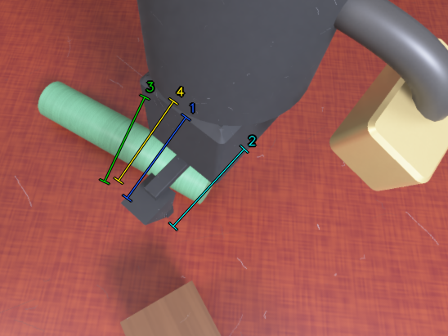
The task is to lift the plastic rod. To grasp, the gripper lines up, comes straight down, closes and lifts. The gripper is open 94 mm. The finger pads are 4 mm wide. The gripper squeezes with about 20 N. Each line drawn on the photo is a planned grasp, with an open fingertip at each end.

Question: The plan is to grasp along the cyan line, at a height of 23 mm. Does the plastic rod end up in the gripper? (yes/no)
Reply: no
